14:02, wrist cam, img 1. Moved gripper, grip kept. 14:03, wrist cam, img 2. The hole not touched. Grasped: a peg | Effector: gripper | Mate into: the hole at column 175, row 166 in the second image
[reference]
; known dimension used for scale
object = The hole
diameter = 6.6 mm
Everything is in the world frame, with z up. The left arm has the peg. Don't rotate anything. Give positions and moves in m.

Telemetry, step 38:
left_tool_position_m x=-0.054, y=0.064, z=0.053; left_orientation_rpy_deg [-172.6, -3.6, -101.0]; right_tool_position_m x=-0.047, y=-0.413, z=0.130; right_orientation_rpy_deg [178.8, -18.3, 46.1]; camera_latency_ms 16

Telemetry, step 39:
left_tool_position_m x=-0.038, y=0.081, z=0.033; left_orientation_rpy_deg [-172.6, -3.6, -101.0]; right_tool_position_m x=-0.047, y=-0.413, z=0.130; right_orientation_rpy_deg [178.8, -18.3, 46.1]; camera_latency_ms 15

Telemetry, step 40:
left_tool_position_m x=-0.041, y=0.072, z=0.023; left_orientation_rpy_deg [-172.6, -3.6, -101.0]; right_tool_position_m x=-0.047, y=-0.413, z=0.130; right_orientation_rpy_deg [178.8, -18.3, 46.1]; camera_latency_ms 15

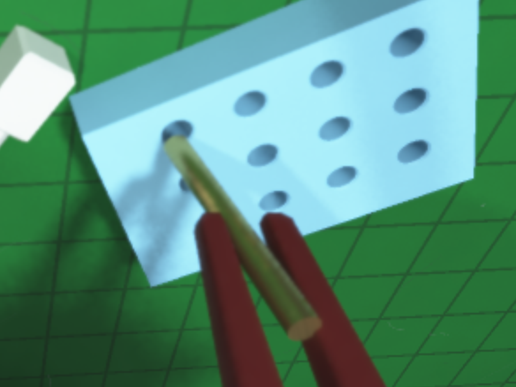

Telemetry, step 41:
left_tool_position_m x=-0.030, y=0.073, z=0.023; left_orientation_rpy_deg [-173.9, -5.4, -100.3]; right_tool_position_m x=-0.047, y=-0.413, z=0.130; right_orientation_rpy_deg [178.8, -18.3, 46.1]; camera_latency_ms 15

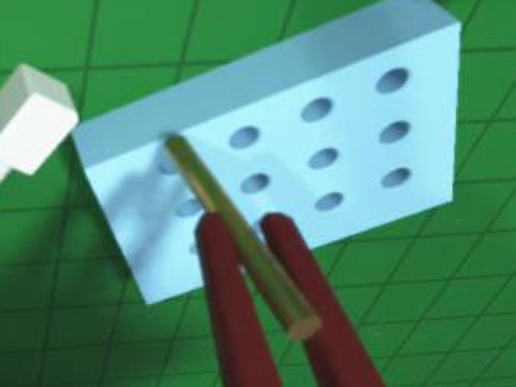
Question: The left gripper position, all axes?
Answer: x=-0.030, y=0.073, z=0.023
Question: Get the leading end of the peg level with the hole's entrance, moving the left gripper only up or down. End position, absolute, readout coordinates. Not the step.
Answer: x=-0.030, y=0.073, z=0.021
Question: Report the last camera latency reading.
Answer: 15 ms
